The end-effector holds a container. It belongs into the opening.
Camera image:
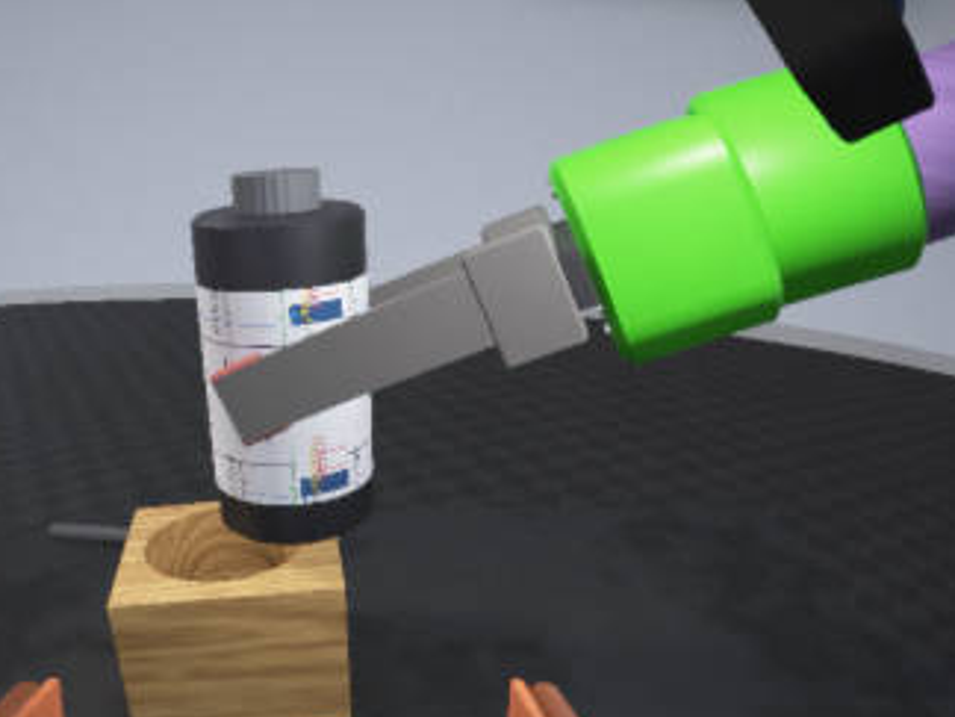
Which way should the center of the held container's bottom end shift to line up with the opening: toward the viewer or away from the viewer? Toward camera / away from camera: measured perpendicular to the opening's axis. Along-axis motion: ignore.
away

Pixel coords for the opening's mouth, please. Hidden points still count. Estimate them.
[224, 541]

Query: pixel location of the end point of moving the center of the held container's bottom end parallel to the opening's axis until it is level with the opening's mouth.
[299, 545]

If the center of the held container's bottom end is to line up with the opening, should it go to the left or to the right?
left

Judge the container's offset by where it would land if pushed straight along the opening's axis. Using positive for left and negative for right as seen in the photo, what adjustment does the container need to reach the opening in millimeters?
+28 mm

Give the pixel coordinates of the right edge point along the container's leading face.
[366, 504]

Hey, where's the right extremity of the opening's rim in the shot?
[306, 532]

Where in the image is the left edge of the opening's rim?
[143, 549]

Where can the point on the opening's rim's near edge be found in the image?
[225, 581]

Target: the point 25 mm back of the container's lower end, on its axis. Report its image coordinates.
[292, 447]

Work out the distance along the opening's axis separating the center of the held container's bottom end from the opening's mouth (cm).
1.4 cm
